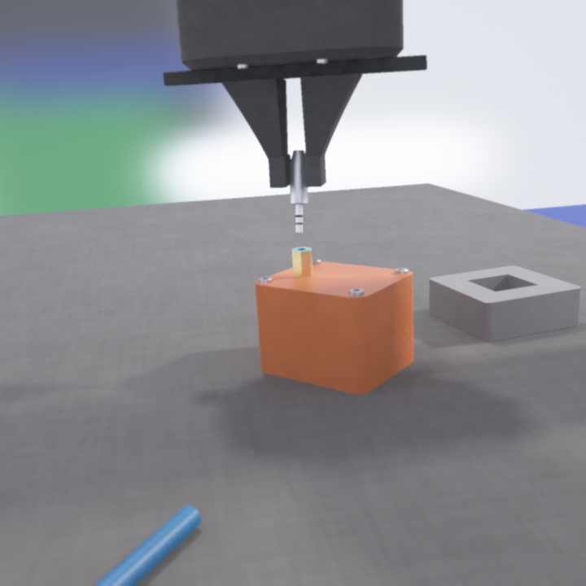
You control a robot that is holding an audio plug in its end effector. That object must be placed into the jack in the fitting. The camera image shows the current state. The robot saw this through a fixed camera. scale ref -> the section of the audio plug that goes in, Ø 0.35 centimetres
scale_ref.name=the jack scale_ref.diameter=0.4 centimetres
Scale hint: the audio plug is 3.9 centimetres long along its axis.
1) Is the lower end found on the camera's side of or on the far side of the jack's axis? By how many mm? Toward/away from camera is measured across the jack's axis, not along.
Can't tell exactly from this view: probably between 8.0 mm to the camera's side and 2.0 mm to the far side. A closer look or another angle would help.
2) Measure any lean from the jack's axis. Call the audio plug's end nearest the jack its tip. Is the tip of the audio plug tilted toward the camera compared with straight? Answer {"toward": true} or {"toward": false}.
{"toward": true}
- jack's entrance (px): (301, 249)
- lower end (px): (299, 233)
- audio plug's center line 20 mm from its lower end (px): (298, 191)
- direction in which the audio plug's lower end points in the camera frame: [0.00, 1.00, 0.03]
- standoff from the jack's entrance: 8.3 mm
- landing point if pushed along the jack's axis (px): (299, 251)
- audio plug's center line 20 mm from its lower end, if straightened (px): (296, 191)
